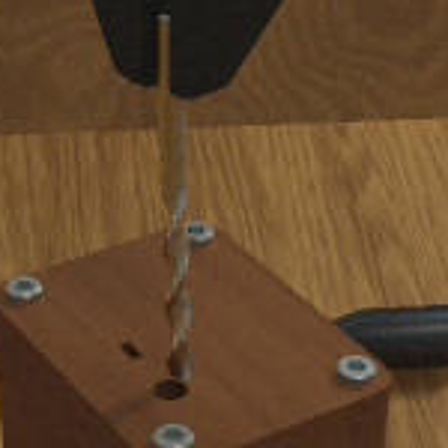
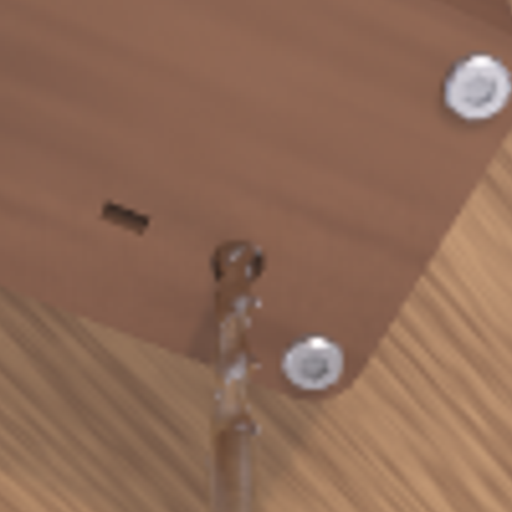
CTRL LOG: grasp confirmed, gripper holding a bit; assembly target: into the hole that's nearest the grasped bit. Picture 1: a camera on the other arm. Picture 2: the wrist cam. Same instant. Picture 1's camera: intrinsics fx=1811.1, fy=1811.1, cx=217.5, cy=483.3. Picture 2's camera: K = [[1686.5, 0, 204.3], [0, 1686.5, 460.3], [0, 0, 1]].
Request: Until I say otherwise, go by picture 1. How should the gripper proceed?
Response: Shift the bit 1.4 mm left and 2.0 mm to the near side. Then guide it straight in.
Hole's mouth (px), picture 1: (170, 389)
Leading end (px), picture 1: (179, 375)
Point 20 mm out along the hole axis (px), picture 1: (170, 281)
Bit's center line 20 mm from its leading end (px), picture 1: (176, 265)
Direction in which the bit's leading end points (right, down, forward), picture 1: [0.01, 0.78, 0.62]
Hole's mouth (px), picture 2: (237, 263)
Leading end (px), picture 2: (238, 248)
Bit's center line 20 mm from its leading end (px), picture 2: (235, 358)
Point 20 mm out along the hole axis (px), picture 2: (240, 373)
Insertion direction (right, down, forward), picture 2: [0.00, -0.60, 0.80]
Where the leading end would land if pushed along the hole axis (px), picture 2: (237, 242)
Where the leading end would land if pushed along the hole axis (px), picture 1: (179, 382)
